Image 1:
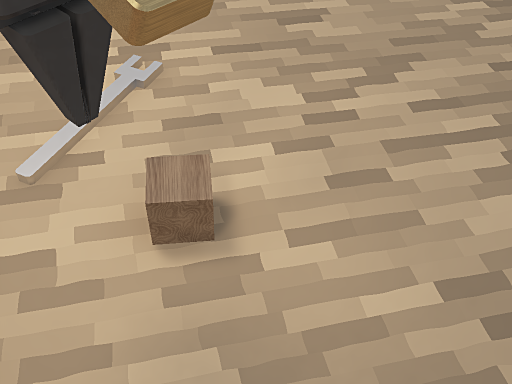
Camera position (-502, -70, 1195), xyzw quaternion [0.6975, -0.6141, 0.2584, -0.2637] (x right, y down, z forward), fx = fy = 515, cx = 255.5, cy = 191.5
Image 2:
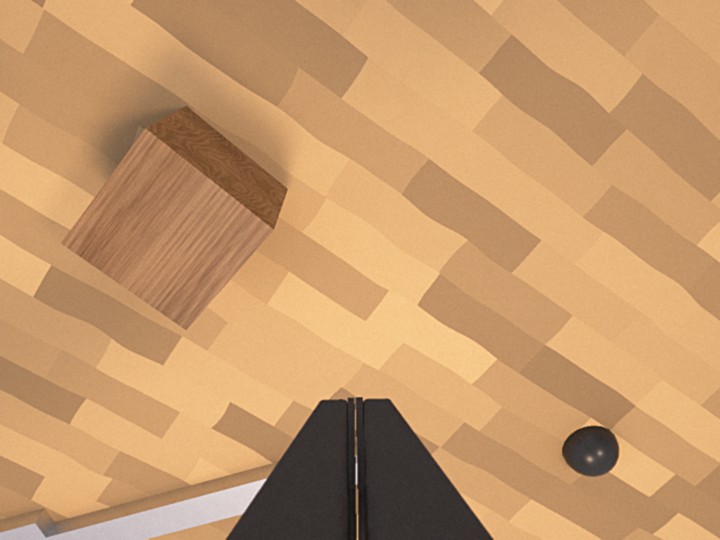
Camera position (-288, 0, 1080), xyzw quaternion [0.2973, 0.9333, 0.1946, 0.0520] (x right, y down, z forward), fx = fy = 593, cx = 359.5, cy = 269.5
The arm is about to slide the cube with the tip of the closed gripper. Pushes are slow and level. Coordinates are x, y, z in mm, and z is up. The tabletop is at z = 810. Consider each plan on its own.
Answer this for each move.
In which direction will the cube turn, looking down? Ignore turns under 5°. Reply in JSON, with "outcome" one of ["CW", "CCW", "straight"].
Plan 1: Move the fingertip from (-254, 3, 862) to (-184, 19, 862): {"outcome": "CCW"}
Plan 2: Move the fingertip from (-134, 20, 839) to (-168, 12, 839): {"outcome": "CW"}
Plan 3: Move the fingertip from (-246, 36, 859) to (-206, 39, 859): {"outcome": "CW"}
